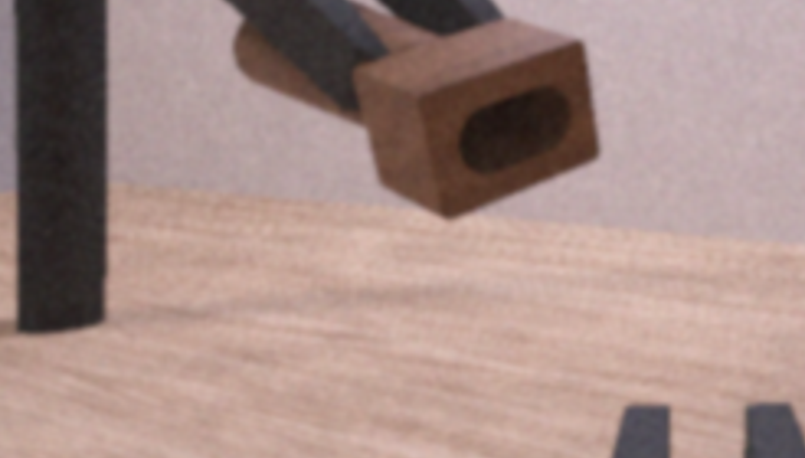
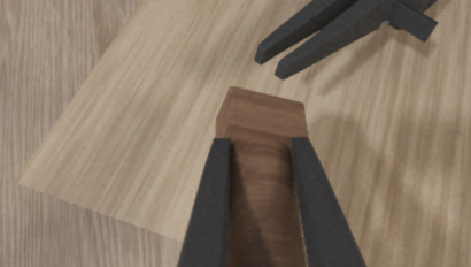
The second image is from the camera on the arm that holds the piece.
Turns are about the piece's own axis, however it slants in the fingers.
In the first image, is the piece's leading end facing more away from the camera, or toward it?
Toward
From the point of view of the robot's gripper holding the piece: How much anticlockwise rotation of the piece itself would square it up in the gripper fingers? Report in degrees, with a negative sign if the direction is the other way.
+19
